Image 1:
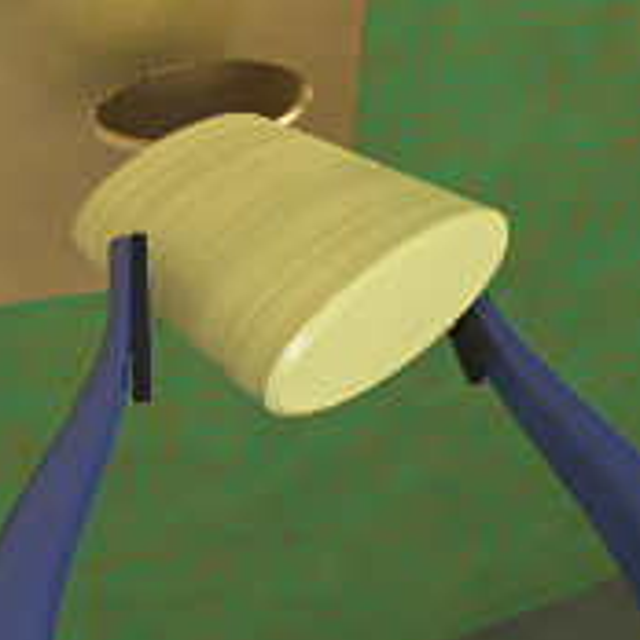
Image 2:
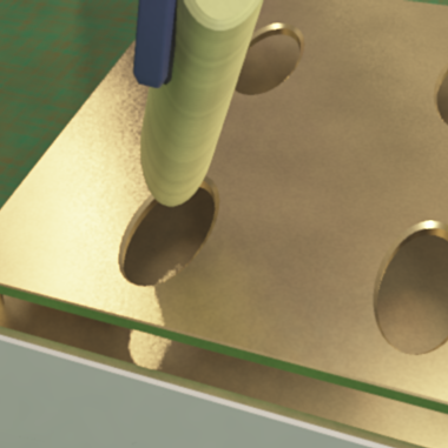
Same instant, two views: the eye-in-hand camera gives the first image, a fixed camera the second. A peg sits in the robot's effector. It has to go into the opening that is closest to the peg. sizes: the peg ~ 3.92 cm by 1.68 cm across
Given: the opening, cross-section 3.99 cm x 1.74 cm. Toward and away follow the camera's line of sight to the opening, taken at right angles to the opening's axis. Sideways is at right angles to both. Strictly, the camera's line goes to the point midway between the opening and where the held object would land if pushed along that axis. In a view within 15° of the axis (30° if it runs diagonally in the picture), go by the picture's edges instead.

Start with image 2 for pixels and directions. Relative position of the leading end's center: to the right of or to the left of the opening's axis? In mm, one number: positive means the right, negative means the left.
2
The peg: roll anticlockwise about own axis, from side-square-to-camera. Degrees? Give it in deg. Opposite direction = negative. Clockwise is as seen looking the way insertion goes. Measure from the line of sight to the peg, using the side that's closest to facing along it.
5
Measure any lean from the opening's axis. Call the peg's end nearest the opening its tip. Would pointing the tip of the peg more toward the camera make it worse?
No
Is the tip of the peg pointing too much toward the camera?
No
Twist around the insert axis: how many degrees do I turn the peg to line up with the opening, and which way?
15°, clockwise
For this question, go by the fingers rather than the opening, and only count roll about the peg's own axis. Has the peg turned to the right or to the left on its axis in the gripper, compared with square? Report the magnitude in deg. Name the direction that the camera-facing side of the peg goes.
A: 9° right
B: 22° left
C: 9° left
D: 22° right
D
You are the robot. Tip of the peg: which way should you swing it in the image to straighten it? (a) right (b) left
a
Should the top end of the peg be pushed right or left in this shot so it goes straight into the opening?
Left.
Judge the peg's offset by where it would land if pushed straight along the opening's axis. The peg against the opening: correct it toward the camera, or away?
toward the camera
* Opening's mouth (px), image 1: (204, 107)
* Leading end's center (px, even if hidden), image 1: (173, 181)
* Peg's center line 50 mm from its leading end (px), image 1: (368, 294)
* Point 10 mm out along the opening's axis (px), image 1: (220, 137)
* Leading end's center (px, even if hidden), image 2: (177, 135)
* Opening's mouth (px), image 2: (170, 226)
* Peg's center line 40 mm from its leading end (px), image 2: (210, 8)
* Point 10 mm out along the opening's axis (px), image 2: (169, 192)
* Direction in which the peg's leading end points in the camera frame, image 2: [-0.08, 0.43, 0.90]
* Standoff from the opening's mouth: 18 mm
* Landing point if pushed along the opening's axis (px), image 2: (179, 197)
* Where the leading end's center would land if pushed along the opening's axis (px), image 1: (148, 123)
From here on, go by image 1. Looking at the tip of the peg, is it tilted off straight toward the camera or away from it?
Away
